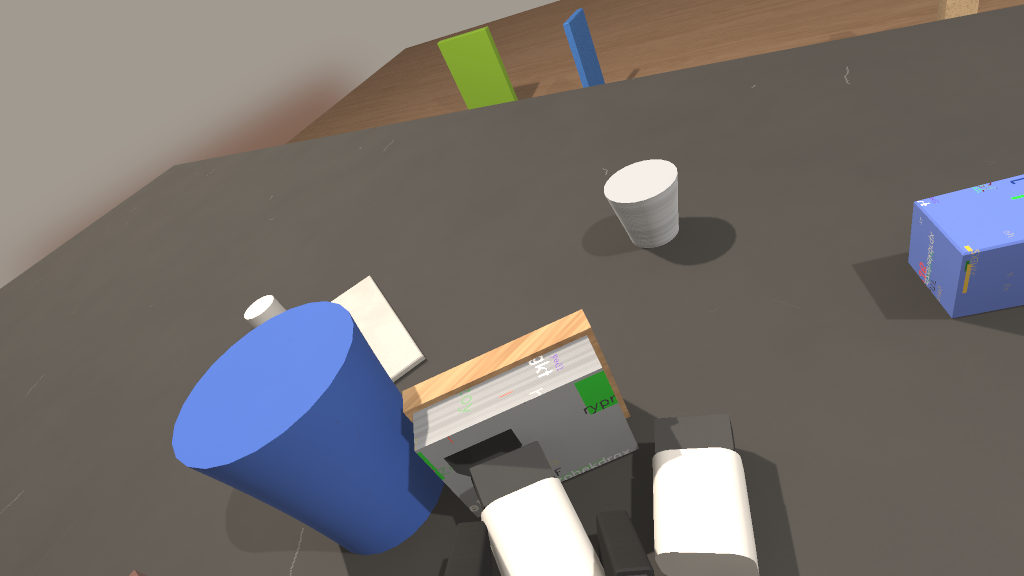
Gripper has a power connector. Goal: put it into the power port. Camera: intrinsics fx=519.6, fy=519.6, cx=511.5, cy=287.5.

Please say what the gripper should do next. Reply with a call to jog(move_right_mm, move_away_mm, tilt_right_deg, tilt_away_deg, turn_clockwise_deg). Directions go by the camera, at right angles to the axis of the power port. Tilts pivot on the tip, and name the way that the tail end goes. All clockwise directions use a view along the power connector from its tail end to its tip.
jog(-4.8, -1.3, -11, -13, -19)
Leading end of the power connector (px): (504, 463)
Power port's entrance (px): (487, 456)
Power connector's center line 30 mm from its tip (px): (545, 559)
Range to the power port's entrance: 17.4 cm
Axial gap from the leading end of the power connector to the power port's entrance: 3.2 mm
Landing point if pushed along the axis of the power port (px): (502, 455)
